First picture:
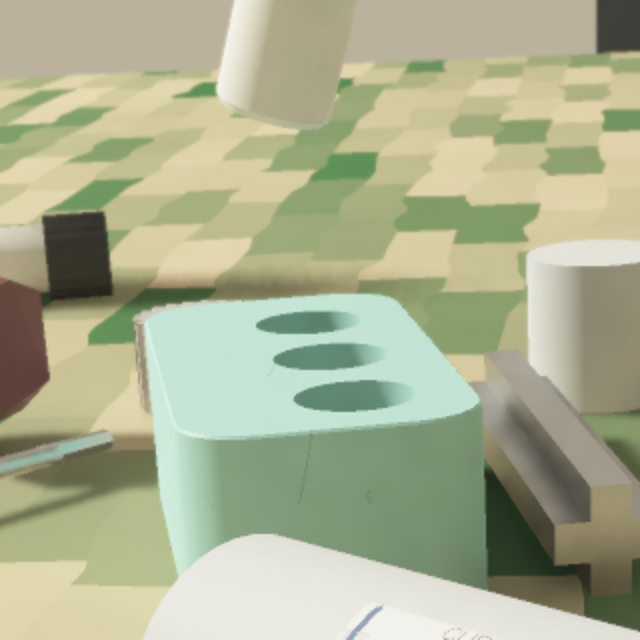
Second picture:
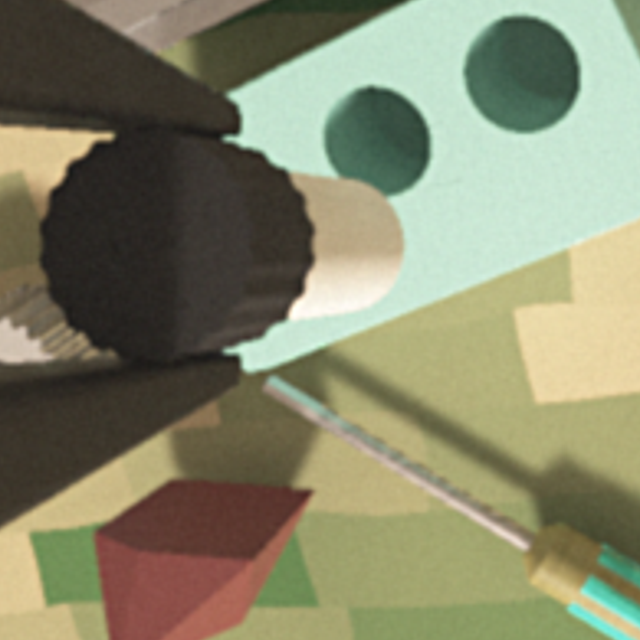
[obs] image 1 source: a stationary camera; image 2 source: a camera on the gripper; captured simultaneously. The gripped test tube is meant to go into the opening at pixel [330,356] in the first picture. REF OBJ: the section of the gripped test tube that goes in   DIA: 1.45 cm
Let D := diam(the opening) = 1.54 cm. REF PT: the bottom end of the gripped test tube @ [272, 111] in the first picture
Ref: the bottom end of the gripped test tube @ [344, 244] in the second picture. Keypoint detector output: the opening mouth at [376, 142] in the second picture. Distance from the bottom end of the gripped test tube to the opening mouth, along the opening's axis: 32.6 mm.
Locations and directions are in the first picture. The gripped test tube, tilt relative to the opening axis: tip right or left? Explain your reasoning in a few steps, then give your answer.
Tip at [272, 111]
10 mm back along its center line: [290, 30]
If it were straight, that would be at [266, 27]
The difference has a component of 23.2 px right
At about 8.18 px/mm, that's 23.2 / 8.18 = 2.8 mm
Its back end leans asin(2.8 / 10) = 16° that way, so its tip points left
Answer: Left
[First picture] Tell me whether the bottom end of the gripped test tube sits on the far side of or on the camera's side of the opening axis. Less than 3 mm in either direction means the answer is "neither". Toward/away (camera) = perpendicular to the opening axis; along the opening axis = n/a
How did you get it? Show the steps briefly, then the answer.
The first picture: tip at [272, 111], opening at [330, 356]
The second picture: tip at [344, 244], opening at [376, 142]
Let g be the gap along the axis, d the offset away from the first picture's camera, and s the offset to the right in the first picture
s ≈ -5.6 mm
In the first picture it looks 30.4 mm out along the axis: 0.97 g + 0.23 d = 30.4
In the second picture it looks 9.6 mm out along the axis: 0.41 g + 0.87 d - 0.26 s = 9.6
Solving: g = 32.8 mm, d = -6.1 mm
Answer: Camera's side
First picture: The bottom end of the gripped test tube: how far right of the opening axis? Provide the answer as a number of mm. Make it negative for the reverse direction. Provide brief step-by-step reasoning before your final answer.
Tip at [272, 111], opening at [330, 356]
Gap along the axis ≈ 32.6 mm
Pushed straight in, it lands at [288, 369]
Its miss has a component of 42.3 px left
Scale that way ≈ 7.58 px/mm
Offset = 42.3 / 7.58 = 5.6 mm
Answer: -5.6
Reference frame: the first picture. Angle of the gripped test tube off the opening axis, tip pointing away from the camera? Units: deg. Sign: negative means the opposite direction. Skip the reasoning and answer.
8
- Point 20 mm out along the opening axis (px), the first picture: [321, 203]
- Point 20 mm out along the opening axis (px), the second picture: [321, 182]
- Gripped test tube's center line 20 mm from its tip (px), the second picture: [277, 244]
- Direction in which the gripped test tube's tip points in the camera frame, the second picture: [0.25, 0.00, 0.97]
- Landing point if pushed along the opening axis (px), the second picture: [431, 168]
